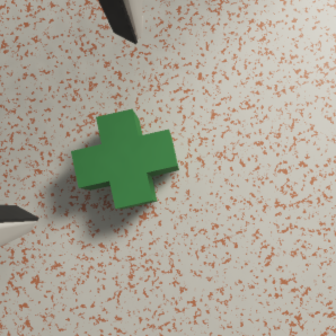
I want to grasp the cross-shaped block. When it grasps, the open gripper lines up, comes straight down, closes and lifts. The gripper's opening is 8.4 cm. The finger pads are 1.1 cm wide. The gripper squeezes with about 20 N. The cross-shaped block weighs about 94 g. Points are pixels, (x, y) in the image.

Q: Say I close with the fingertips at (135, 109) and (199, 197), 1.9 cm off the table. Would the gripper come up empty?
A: Yes
